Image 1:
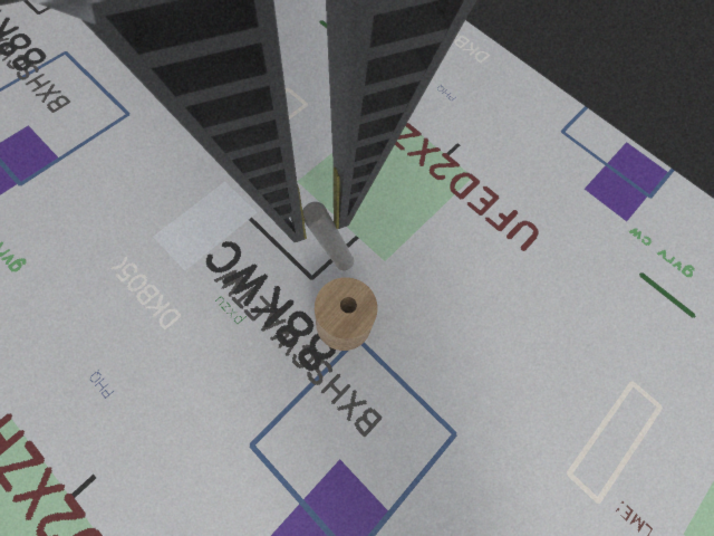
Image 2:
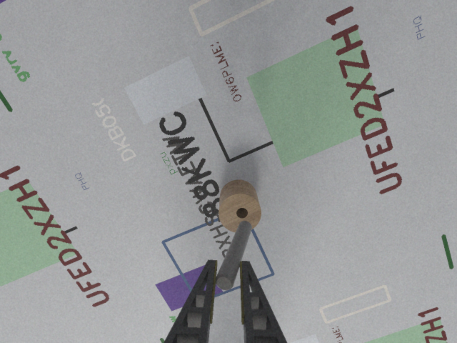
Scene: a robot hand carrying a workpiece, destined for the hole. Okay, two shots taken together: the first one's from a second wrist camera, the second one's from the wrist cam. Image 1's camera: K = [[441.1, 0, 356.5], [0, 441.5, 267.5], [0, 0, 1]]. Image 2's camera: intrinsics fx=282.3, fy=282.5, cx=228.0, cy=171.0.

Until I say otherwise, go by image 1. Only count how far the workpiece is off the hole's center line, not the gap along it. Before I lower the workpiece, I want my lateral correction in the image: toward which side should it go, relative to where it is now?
The right.
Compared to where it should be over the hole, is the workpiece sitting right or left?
left
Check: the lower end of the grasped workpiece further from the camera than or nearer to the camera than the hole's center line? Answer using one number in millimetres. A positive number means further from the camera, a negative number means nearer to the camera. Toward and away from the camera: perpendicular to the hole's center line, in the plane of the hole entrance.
9.7
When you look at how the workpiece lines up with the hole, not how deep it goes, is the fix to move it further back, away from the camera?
No
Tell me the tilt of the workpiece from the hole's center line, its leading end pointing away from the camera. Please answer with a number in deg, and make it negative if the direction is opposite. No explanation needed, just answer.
6
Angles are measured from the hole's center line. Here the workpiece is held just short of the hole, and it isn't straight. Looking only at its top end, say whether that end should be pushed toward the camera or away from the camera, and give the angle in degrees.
Away from the camera, 6°
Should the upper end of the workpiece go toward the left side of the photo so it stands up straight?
No
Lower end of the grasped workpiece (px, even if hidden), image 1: (344, 262)
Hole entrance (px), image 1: (348, 305)
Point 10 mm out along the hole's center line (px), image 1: (349, 300)
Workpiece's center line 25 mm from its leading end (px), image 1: (335, 246)
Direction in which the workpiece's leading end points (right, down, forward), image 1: [0.16, 0.28, 0.95]
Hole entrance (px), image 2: (242, 213)
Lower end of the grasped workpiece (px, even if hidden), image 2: (245, 226)
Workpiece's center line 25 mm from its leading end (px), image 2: (238, 243)
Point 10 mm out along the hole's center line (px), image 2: (242, 218)
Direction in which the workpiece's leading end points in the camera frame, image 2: [0.23, -0.27, 0.93]
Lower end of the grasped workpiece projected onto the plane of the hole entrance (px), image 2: (242, 201)
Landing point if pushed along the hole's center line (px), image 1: (342, 289)
